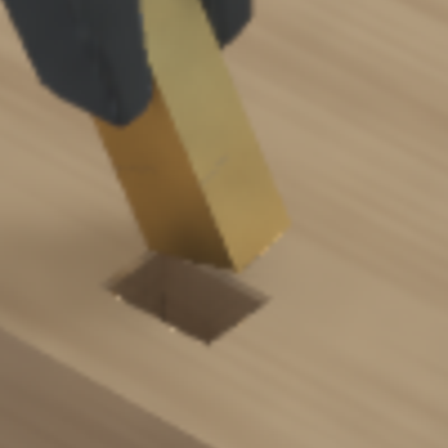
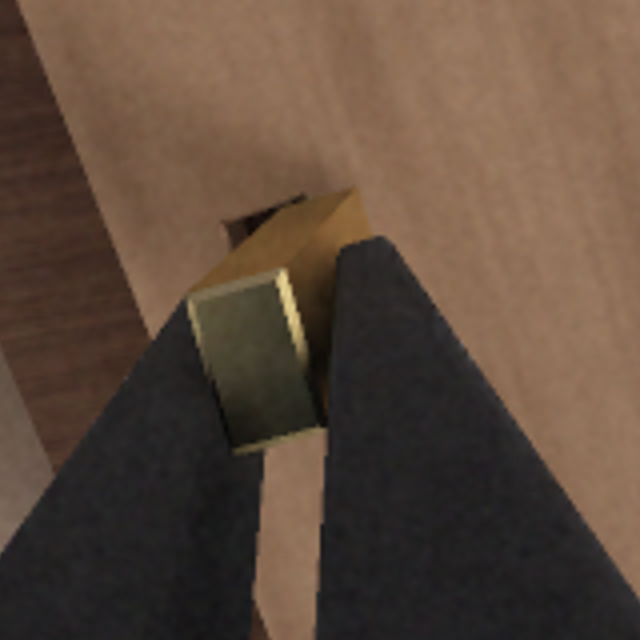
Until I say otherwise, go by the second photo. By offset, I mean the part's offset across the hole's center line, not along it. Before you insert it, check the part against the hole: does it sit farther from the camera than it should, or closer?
Closer

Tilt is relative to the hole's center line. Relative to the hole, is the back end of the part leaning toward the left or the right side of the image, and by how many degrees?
Toward the left side, 10.3 degrees

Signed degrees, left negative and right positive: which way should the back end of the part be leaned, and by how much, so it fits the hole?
+10.3°

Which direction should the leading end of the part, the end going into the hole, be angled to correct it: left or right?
left

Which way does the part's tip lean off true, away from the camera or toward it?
Away

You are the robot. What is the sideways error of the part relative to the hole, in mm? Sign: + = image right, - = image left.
+3.7 mm

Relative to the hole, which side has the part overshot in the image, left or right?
Right
